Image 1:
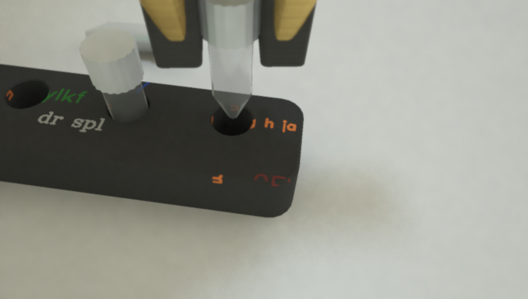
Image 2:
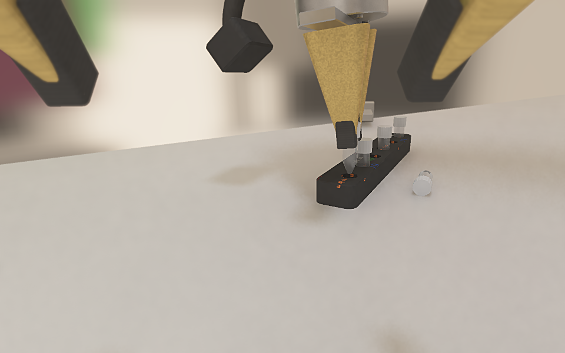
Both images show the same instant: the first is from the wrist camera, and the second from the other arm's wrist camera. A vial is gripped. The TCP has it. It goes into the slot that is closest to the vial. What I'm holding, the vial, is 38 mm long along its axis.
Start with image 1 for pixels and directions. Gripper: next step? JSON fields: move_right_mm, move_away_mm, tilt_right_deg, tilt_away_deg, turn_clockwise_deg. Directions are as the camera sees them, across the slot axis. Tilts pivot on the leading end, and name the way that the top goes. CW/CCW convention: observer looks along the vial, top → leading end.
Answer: {"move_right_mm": -0.3, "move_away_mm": 0.0, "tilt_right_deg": 0, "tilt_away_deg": 0, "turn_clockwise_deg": 0}
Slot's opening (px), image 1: (232, 119)
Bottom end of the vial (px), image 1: (233, 115)
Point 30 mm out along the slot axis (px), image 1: (229, 27)
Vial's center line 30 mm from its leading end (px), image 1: (230, 21)
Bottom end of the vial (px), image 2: (349, 173)
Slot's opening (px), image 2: (349, 175)
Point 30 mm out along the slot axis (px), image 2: (350, 135)
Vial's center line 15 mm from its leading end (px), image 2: (350, 153)
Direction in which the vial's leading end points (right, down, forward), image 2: [0.03, 0.95, 0.32]
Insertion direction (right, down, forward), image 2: [0.03, 0.95, 0.32]
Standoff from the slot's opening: 1.7 mm
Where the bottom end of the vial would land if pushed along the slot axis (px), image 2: (349, 175)
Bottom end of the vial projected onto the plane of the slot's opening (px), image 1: (233, 119)
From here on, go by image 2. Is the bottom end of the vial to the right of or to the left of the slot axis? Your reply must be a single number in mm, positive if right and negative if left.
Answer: 0.0
